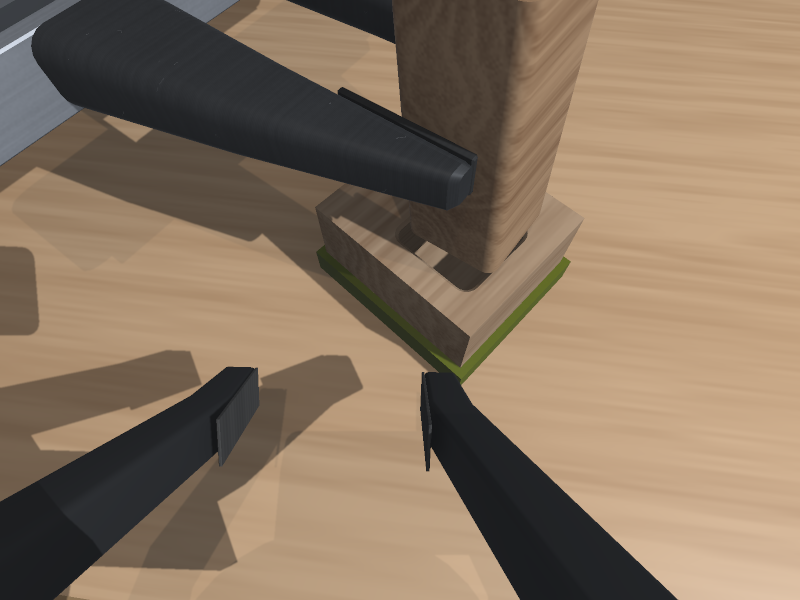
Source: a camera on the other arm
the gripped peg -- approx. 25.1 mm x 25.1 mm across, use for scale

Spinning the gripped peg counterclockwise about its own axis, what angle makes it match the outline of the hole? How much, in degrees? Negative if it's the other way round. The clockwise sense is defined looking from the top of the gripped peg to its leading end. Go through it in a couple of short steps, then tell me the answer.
Across its leading end, its midline runs from [434, 197] to [519, 241]
Matched to the hole, that would run from [438, 194] to [515, 245]
So it's rolled about 7° counterclockwise
Answer: -7
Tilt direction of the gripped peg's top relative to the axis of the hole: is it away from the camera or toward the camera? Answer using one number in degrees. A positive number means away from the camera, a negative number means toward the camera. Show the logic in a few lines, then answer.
Leading end at [475, 218]
50 mm back along its center line: [494, 28]
If it were straight, that would be at [516, 36]
The difference has a component of 6.1 px away from the camera
At about 3.97 px/mm, that's 6.1 / 3.97 = 1.5 mm
Its top leans asin(1.5 / 50) = 2° that way, so its leading end points toward the camera
Answer: 2
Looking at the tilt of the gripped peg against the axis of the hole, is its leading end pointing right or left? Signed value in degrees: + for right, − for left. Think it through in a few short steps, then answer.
Leading end at [475, 218]
50 mm back along its center line: [494, 28]
If it were straight, that would be at [516, 36]
The difference has a component of 23.2 px left
At about 6.13 px/mm, that's 23.2 / 6.13 = 3.8 mm
Its top leans asin(3.8 / 50) = 4° that way, so its leading end points right
Answer: 4
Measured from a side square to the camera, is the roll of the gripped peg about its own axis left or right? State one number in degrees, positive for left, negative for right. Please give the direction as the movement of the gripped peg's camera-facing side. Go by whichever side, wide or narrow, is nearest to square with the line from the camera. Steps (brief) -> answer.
Across its leading end, its midline runs from [434, 197] to [519, 241]
Square to the camera, that would run from [426, 214] to [526, 222]
So it's rolled about 28° left
Answer: 28
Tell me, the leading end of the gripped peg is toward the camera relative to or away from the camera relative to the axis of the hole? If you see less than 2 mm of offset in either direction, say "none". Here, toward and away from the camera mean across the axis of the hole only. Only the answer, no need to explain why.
none
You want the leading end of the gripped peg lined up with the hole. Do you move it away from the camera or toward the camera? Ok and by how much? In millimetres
0.2 mm away
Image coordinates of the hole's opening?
[461, 233]
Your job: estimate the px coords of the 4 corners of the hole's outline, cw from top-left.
[393, 234], [456, 179], [529, 231], [466, 293]
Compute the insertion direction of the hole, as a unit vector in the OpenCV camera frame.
[0.00, 0.45, 0.89]
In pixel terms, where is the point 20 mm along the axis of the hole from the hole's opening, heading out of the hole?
[470, 184]
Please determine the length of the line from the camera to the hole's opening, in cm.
13.5 cm
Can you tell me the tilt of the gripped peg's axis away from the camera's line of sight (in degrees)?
39
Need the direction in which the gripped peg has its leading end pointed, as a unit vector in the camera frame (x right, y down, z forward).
[0.07, 0.49, 0.87]
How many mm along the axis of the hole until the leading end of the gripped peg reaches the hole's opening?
7.6 mm
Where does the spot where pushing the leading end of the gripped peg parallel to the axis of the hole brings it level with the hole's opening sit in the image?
[471, 235]
